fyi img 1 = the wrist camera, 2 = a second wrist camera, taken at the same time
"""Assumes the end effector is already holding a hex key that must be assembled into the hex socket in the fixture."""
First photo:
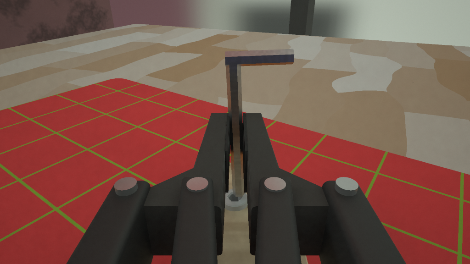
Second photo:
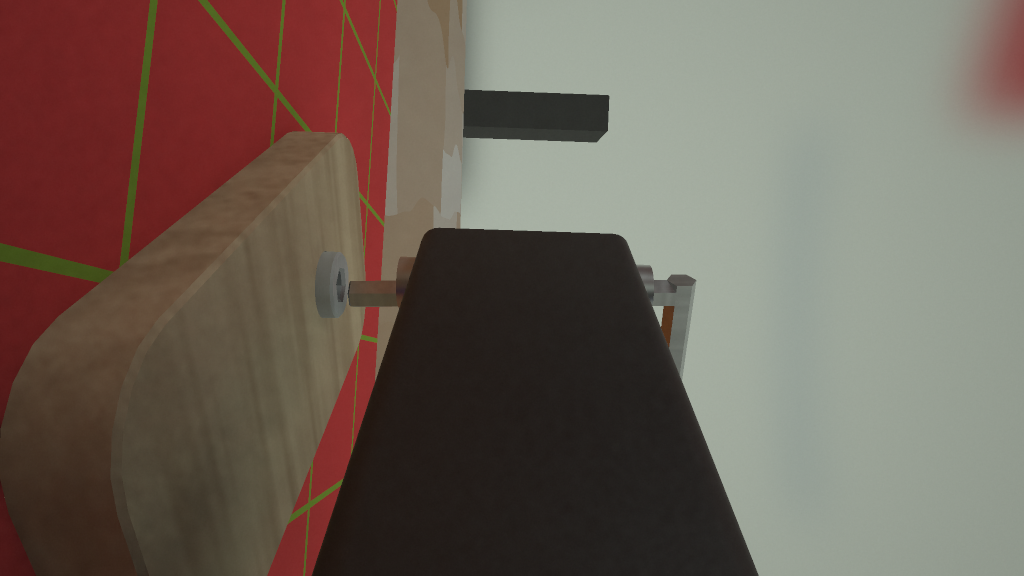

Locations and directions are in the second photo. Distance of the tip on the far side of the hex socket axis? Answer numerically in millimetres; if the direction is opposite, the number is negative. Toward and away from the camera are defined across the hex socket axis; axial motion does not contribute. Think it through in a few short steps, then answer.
The second photo: tip at [350, 293], hex socket at [341, 285]
The first photo: tip at [238, 193], hex socket at [234, 196]
Let g be the gap along the axis, d the offset away from the second photo's camera, and s the offset downward in the second photo
s ≈ 1.4 mm
In the second photo it looks 1.6 mm out along the axis: 0.97 g + 0.24 d = 1.6
In the first photo it looks 1.6 mm across the axis (right is positive): 0.48 d + 0.88 s = 1.6
Solving: g = 1.5 mm, d = 0.8 mm
=> 0.8
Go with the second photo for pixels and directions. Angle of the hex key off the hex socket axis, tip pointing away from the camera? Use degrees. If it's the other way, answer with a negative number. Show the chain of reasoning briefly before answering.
Tip at [350, 293]
50 mm back along its center line: [661, 293]
If it were straight, that would be at [659, 304]
The difference has a component of 1.2 px towards the camera
At about 1.51 px/mm, that's 1.2 / 1.51 = 0.8 mm
Its back end leans asin(0.8 / 50) = 1° that way, so its tip points away from the camera
=> 1
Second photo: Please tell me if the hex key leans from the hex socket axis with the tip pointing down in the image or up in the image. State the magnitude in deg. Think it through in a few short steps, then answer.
Tip at [350, 293]
50 mm back along its center line: [661, 293]
If it were straight, that would be at [659, 304]
The difference has a component of 10.8 px up in the image
At about 6.18 px/mm, that's 10.8 / 6.18 = 1.7 mm
Its back end leans asin(1.7 / 50) = 2° that way, so its tip points down in the image
=> Down, 2°
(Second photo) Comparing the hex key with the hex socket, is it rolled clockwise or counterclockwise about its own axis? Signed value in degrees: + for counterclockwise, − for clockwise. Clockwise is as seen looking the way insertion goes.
0
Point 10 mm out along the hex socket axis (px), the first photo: [234, 176]
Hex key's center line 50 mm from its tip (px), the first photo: [233, 68]
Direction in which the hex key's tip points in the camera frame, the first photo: [0.04, 0.89, 0.45]
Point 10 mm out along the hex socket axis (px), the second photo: [403, 287]
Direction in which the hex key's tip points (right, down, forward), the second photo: [-1.00, 0.00, 0.00]
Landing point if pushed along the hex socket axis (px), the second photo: [342, 293]
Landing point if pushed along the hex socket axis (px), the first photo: [238, 196]
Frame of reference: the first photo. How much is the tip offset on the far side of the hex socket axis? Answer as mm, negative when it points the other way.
0.1
